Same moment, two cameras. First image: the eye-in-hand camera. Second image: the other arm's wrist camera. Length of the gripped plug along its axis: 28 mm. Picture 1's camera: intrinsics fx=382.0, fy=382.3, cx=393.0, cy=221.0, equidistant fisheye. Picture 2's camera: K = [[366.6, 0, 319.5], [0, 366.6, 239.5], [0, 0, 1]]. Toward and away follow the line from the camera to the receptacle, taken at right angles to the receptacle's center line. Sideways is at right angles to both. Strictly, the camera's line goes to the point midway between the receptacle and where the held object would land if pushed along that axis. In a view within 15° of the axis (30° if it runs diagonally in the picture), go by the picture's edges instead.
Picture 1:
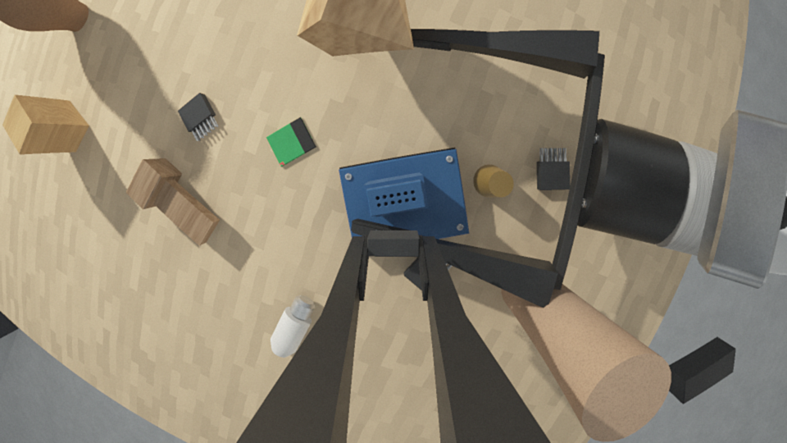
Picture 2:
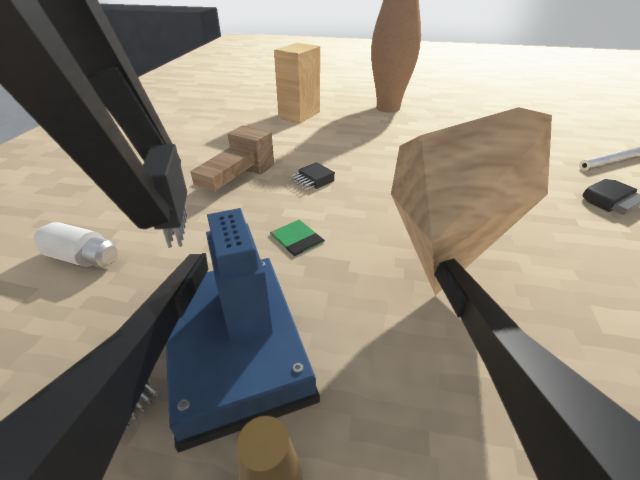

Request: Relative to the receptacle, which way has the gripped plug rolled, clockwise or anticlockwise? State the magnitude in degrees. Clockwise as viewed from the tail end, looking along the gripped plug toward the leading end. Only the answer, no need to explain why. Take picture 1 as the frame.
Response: 10.0 degrees clockwise

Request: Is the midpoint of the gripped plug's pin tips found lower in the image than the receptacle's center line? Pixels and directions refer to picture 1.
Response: yes

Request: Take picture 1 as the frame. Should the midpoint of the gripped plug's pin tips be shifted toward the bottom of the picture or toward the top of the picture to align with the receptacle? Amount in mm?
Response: 18 mm up

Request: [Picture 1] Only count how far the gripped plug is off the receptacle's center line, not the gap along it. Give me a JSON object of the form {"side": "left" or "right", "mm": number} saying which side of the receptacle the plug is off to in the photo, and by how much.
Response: {"side": "left", "mm": 1}
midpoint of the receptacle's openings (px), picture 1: [395, 198]
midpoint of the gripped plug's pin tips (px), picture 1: [394, 235]
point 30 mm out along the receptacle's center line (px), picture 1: [395, 206]
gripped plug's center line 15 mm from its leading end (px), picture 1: [393, 241]
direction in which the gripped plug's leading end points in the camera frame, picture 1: [0.01, -0.15, 0.99]
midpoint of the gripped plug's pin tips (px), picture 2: [178, 230]
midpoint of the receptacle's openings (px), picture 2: [229, 230]
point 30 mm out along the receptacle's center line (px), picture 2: [214, 155]
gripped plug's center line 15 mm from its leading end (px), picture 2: [168, 195]
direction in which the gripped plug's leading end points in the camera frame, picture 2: [-0.01, 0.78, 0.63]
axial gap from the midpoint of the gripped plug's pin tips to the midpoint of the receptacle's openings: 1 mm
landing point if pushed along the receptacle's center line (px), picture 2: [179, 234]
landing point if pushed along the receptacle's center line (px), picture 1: [394, 234]

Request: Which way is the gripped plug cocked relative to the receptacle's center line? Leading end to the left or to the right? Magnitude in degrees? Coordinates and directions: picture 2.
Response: 0.7 degrees left
